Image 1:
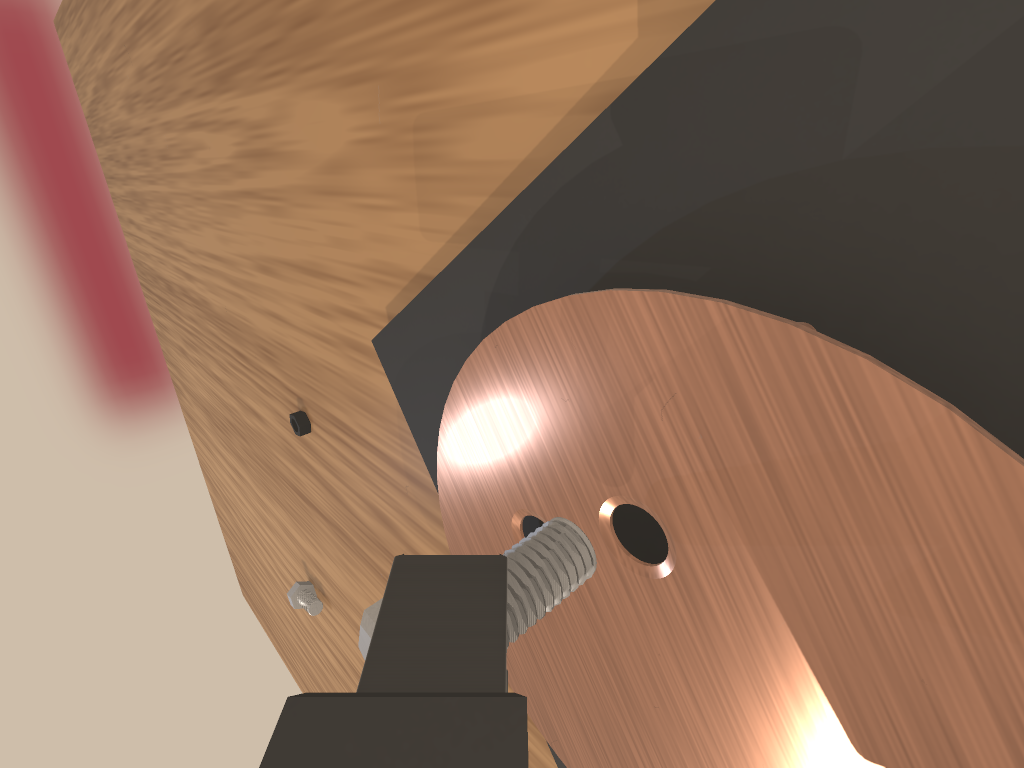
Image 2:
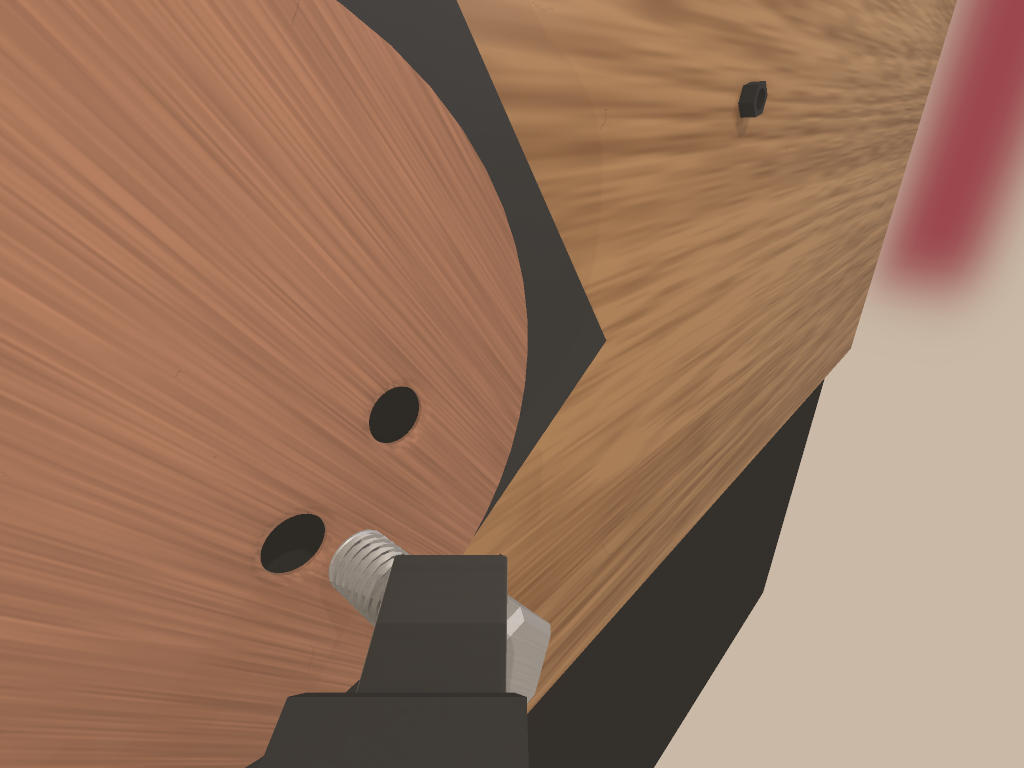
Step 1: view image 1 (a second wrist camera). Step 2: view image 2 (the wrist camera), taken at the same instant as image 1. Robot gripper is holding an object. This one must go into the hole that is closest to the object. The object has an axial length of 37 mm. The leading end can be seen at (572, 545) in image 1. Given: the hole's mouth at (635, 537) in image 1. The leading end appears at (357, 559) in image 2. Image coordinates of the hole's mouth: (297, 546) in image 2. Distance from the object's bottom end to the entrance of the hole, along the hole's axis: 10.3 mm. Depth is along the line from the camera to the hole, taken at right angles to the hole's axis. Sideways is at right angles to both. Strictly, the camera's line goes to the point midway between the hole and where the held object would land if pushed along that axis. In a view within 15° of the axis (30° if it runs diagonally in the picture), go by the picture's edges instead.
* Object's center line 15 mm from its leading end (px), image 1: (509, 594)
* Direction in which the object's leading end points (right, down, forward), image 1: [0.74, -0.34, 0.58]
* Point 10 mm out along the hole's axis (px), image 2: (323, 576)
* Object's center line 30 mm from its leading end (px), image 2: (472, 656)
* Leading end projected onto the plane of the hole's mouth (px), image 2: (329, 531)
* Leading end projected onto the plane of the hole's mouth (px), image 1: (607, 518)

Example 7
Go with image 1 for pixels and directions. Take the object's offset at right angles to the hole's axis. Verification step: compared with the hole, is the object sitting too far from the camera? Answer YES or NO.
YES

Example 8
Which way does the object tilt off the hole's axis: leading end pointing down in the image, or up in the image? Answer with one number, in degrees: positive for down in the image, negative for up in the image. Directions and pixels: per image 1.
0

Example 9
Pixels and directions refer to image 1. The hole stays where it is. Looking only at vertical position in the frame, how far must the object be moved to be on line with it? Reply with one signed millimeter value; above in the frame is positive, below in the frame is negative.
-5.6 mm

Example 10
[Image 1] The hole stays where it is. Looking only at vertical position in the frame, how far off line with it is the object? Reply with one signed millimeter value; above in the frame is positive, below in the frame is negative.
+5.6 mm

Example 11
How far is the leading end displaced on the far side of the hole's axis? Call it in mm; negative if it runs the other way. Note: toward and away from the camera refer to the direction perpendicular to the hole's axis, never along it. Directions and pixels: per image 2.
2.7

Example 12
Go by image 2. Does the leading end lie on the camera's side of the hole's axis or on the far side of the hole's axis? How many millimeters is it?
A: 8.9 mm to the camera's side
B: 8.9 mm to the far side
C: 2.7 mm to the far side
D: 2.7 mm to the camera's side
C

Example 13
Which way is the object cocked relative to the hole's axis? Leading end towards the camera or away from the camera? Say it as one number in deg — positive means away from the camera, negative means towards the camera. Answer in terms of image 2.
2

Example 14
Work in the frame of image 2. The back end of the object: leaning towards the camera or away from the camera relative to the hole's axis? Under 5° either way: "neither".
neither
